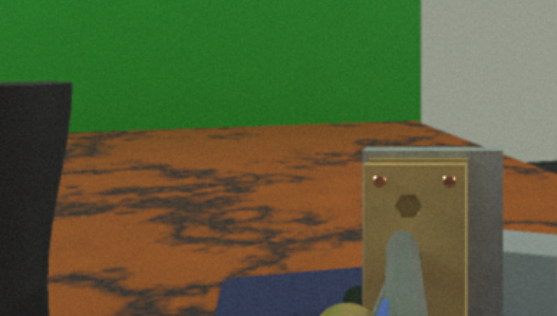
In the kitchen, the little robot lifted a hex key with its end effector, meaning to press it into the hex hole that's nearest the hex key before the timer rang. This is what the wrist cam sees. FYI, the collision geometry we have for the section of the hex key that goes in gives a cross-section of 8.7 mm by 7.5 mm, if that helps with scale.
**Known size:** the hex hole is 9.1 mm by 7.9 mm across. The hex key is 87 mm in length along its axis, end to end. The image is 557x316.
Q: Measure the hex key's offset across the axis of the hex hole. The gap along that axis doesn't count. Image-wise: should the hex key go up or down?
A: Up
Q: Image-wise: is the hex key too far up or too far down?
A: Too far down
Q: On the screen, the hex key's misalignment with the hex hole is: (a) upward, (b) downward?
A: (b) downward
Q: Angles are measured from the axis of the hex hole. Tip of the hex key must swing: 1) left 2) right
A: 2
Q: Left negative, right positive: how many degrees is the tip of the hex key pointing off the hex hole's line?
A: -7°
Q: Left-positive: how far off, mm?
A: -1.8 mm
